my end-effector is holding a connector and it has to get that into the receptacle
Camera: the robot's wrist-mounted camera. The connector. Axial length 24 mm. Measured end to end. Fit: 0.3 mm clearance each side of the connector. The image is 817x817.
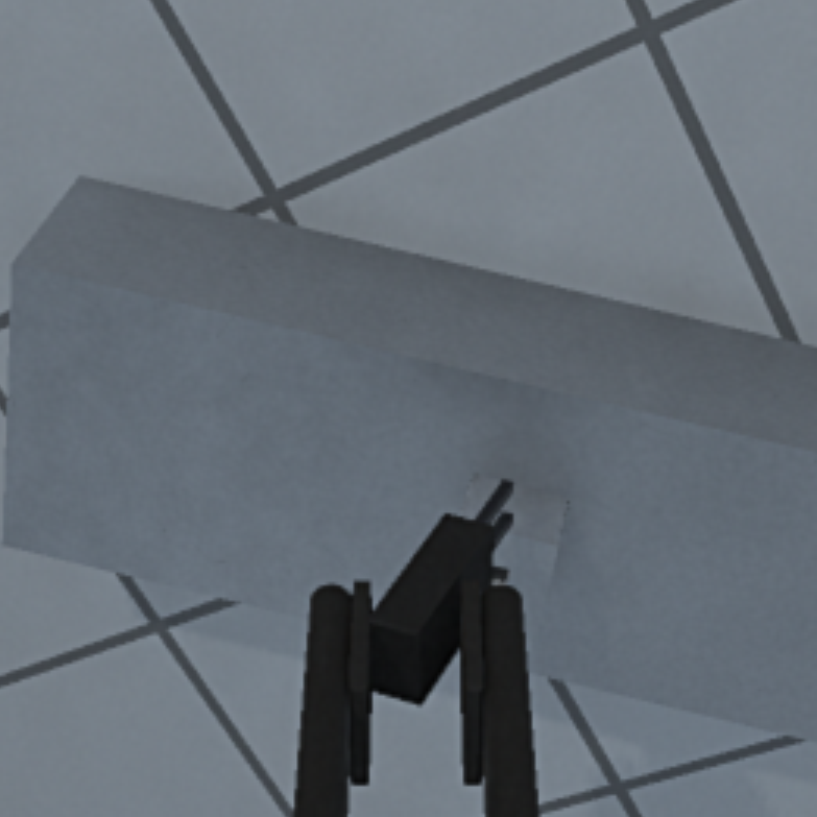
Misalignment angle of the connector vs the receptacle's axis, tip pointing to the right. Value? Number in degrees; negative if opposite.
+13.3

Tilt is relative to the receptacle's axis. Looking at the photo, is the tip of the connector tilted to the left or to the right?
To the right.

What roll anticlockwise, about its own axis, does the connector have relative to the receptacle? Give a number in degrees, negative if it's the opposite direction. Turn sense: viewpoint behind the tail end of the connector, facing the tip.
+9.4

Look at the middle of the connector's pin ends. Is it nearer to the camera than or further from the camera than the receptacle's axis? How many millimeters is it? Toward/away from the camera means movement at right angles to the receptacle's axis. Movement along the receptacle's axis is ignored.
10.9 mm nearer

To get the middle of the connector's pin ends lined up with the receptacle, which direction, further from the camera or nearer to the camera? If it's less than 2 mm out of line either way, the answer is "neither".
Further

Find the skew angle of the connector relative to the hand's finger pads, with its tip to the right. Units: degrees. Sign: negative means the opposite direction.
+24.6

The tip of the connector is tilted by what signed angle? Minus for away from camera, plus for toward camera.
+6.2°

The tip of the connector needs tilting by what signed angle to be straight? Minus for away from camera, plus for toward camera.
-6.2°

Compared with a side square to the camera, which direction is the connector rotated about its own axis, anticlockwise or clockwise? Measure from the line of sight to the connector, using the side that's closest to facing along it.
Anticlockwise

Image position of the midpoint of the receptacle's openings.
(495, 590)

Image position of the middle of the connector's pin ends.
(508, 501)

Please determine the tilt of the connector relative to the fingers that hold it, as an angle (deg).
25.3

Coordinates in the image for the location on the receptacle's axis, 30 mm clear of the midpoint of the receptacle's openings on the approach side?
(439, 802)

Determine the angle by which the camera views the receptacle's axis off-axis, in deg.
36.3

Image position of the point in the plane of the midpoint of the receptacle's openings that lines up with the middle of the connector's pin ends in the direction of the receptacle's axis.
(510, 492)

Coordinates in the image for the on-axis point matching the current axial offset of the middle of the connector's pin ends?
(492, 599)

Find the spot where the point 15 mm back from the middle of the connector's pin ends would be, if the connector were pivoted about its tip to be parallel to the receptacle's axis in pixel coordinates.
(482, 598)
